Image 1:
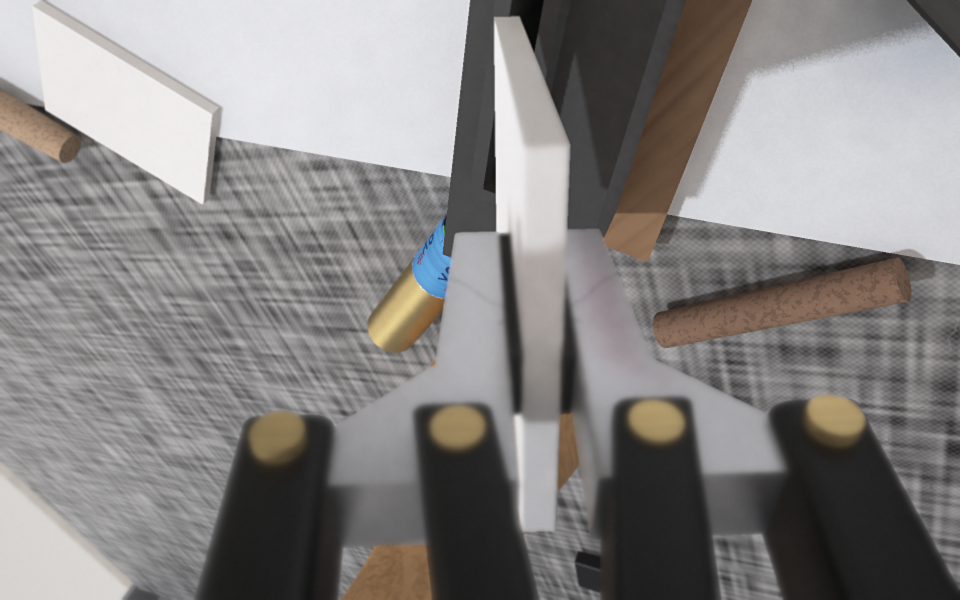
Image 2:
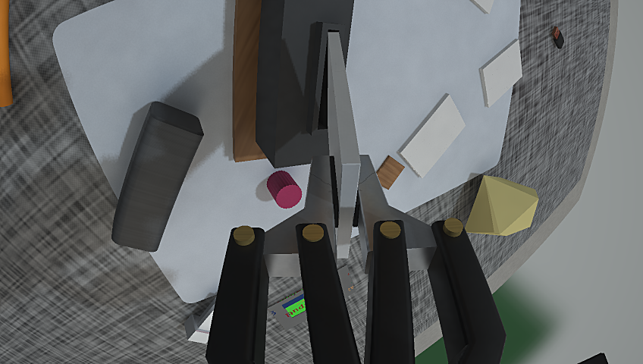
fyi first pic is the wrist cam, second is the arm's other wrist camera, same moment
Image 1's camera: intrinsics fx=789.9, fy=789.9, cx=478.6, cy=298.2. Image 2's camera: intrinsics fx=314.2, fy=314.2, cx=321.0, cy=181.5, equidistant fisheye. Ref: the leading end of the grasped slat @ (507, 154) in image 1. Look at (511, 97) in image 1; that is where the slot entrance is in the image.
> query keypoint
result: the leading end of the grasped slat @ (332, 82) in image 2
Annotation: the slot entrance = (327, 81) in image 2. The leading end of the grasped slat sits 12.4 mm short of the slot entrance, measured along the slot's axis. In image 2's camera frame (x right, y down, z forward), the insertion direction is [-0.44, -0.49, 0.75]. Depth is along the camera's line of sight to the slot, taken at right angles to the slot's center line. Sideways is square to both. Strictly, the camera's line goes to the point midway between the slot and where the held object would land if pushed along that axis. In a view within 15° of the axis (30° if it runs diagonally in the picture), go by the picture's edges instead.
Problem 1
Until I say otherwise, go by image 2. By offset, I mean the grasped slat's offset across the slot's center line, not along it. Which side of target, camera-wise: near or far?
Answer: Near.

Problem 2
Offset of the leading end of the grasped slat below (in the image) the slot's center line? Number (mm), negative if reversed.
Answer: -0.4

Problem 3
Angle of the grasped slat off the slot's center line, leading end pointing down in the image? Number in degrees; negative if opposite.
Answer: -28

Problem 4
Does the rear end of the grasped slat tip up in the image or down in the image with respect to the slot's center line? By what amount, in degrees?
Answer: 28° down

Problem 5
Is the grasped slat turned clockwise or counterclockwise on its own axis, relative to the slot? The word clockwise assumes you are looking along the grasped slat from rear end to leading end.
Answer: Counterclockwise

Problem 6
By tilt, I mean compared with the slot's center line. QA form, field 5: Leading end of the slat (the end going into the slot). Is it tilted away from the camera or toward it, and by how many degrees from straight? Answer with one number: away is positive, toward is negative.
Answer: 12°

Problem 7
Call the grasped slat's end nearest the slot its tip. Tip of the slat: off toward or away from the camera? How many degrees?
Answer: Away, 12°
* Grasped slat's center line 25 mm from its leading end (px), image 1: (516, 210)
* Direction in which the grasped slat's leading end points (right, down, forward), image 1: [-0.02, -0.48, 0.88]
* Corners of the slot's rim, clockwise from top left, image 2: (328, 29), (339, 30), (327, 128), (317, 129)
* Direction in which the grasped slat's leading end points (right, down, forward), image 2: [-0.03, -0.78, 0.63]
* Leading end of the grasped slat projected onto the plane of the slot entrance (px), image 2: (319, 76)
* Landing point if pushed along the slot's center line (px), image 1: (532, 116)

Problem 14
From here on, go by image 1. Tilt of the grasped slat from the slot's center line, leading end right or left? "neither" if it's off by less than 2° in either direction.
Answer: Left
